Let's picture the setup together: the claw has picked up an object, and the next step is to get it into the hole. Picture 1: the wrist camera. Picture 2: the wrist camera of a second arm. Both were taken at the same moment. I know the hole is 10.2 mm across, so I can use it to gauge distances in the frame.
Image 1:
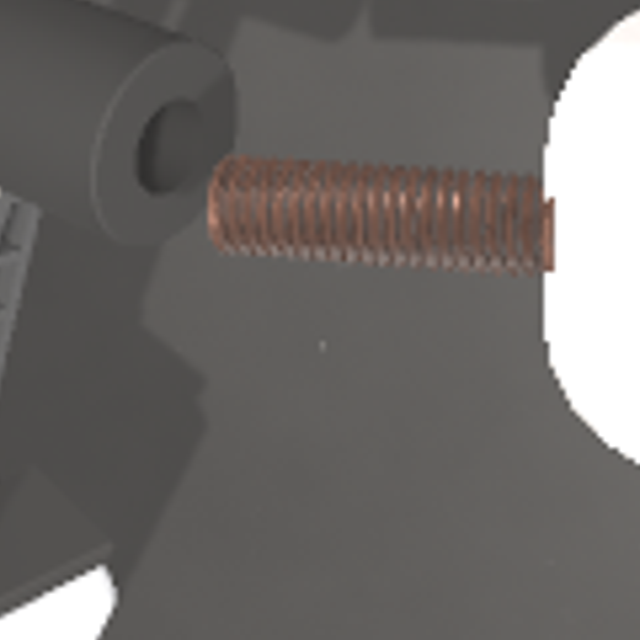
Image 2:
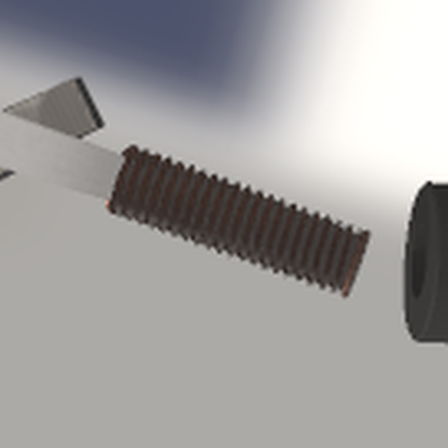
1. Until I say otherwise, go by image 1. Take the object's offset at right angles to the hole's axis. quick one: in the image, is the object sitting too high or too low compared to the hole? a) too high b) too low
b

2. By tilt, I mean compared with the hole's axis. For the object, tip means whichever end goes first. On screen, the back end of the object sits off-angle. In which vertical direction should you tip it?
Down

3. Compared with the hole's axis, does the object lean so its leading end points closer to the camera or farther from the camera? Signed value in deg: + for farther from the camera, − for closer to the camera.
-10

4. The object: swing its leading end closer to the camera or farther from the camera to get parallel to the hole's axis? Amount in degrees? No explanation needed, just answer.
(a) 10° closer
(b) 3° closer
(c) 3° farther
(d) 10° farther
d
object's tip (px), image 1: (225, 203)
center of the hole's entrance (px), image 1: (170, 146)
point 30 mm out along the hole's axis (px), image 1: (415, 246)
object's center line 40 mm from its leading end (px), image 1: (630, 232)
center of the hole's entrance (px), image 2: (418, 261)
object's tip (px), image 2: (358, 265)
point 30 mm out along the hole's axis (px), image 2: (195, 245)
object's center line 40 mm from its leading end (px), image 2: (75, 162)
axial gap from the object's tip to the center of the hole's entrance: 8.6 mm
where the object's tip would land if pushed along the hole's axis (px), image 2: (422, 269)
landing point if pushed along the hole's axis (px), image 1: (160, 176)

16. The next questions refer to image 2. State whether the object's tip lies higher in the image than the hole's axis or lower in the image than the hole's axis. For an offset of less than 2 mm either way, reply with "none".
none

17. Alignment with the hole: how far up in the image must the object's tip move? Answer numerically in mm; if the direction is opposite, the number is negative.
1.0
